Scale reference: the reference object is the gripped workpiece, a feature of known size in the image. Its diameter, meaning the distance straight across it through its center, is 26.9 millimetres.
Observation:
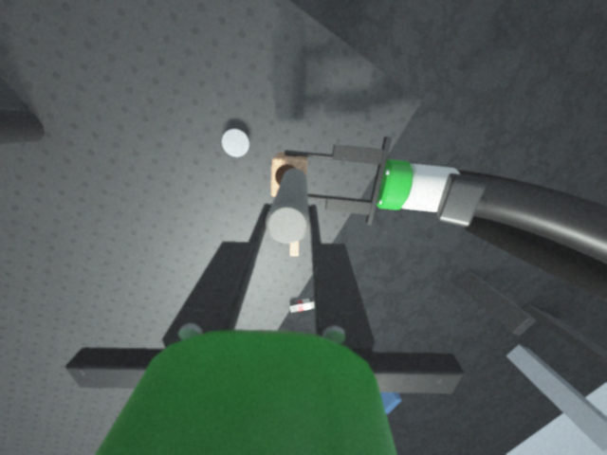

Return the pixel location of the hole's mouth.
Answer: [287, 176]
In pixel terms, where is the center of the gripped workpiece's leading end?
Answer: [294, 180]
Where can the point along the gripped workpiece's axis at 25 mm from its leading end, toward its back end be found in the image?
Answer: [293, 185]
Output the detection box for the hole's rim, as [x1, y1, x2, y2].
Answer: [274, 164, 299, 188]
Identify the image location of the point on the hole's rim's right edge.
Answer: [299, 176]
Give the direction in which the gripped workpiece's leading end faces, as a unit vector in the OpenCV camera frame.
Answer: [0.00, -0.40, 0.92]
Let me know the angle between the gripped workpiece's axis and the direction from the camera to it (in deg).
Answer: 13.1
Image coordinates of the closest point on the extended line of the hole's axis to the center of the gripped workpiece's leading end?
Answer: [287, 176]
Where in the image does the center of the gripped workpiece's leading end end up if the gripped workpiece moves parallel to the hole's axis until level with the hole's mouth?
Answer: [294, 180]
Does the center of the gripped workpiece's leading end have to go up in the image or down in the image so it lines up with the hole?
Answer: Up
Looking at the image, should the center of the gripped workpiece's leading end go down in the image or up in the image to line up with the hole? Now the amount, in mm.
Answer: 4 mm up
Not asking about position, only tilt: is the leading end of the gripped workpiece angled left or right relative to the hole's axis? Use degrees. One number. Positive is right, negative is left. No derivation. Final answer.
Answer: 0.0
